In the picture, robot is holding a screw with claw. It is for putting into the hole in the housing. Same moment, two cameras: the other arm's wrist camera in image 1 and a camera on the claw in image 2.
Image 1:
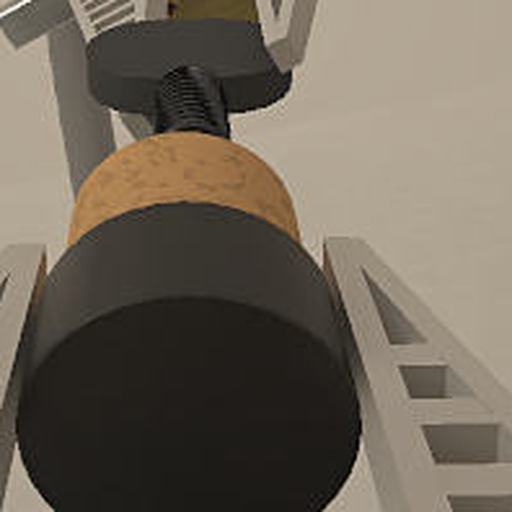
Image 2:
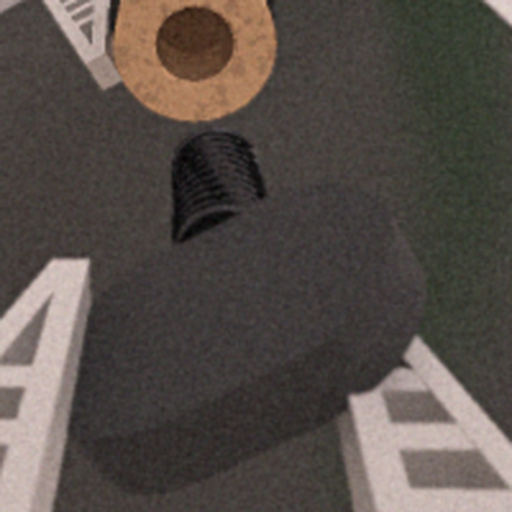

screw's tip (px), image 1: (193, 158)
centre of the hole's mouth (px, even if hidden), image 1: (183, 231)
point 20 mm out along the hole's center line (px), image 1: (181, 127)
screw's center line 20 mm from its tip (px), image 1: (190, 86)
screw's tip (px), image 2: (215, 165)
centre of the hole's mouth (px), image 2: (194, 45)
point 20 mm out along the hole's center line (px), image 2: (199, 104)
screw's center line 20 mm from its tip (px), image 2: (227, 271)
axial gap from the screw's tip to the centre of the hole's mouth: 23.0 mm
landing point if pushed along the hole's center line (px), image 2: (207, 87)
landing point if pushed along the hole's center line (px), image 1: (199, 283)
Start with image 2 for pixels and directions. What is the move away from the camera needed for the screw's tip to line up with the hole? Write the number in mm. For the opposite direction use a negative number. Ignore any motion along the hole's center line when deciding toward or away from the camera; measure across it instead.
-6.1
